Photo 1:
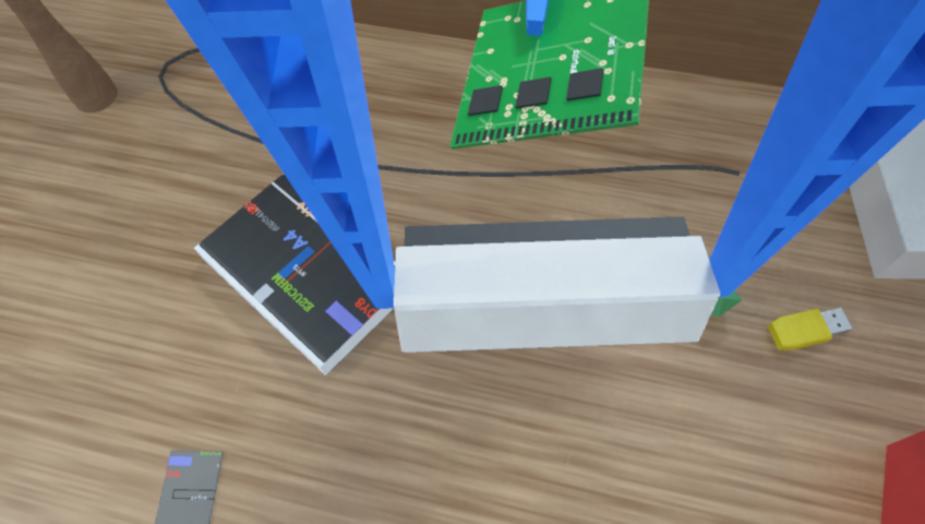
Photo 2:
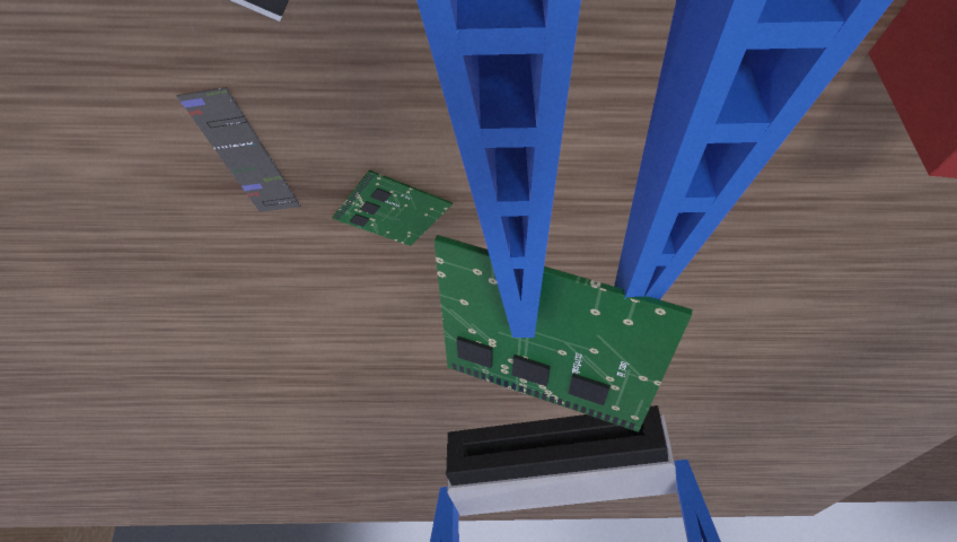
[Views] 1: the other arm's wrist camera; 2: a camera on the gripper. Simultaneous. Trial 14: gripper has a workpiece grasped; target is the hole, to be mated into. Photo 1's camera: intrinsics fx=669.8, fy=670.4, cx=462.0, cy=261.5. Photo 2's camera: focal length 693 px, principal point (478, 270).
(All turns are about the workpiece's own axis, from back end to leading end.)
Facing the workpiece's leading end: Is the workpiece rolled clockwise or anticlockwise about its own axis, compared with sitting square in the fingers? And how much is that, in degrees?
22° anticlockwise

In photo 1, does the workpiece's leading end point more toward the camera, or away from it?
toward

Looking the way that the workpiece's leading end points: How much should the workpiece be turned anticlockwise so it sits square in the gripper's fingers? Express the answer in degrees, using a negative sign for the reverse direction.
+22
